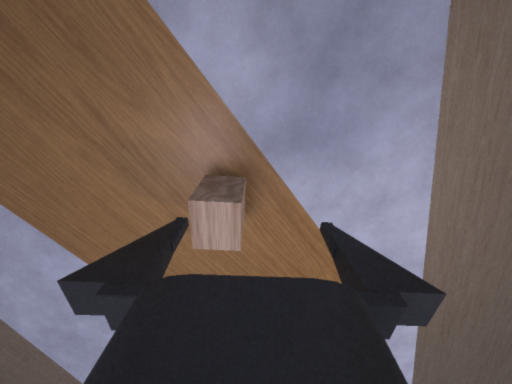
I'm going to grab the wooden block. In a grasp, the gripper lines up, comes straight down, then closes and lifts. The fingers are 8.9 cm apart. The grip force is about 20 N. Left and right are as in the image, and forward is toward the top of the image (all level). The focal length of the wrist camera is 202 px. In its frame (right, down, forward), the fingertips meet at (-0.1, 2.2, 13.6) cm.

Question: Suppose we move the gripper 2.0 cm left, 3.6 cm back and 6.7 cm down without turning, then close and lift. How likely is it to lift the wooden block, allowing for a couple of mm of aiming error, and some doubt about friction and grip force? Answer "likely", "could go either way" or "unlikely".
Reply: could go either way

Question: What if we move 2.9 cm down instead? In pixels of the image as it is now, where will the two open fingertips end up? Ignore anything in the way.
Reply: (199, 201) and (310, 205)

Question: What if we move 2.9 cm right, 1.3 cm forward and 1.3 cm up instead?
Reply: (228, 215) and (378, 220)
